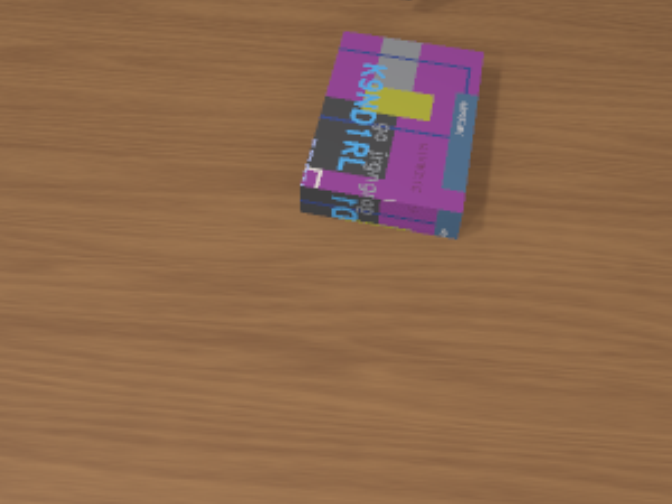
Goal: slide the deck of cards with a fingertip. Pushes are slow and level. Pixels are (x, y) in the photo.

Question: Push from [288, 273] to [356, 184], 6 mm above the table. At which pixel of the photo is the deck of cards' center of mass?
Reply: [396, 128]

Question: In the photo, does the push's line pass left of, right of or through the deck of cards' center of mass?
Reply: Through it

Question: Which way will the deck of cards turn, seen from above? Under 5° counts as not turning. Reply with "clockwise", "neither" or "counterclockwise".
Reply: neither
